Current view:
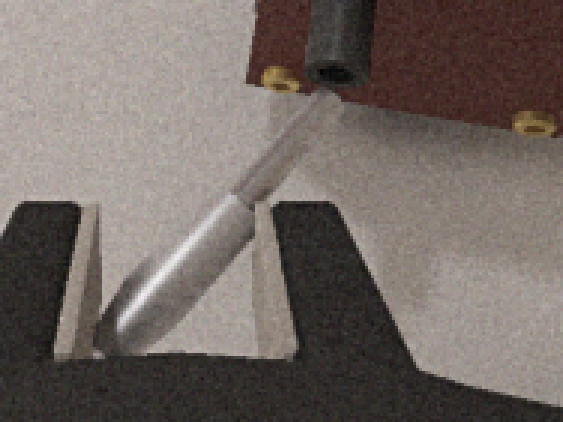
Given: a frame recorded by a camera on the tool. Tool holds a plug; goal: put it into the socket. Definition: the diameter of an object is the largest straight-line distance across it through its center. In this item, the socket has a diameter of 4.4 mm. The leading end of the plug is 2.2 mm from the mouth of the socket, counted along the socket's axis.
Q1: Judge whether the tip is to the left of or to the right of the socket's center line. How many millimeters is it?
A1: 0.0 mm
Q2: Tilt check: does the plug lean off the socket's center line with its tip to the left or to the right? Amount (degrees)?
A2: right, 31°
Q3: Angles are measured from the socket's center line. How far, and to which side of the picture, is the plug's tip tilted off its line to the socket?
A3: 31° to the right
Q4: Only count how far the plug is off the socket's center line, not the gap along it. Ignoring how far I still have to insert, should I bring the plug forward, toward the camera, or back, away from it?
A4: I should bring it forward.
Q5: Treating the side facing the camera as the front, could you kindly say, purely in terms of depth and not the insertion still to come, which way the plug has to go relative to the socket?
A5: Toward the front
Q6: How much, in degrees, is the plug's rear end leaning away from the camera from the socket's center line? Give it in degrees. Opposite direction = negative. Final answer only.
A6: -7
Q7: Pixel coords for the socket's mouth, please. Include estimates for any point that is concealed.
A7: [336, 74]
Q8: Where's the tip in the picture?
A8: [334, 96]
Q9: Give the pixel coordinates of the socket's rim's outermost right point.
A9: [355, 76]
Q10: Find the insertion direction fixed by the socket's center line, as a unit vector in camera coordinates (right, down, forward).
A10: [0.19, -0.87, 0.45]
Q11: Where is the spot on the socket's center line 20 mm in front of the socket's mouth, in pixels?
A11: [317, 244]
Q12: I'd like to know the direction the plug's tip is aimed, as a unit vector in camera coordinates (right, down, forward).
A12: [0.67, -0.64, 0.39]
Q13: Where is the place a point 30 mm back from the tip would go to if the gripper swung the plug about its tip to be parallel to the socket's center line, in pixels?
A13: [302, 367]
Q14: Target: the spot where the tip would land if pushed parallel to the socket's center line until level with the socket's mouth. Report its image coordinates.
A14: [336, 79]
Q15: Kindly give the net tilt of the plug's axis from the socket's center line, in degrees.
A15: 31°
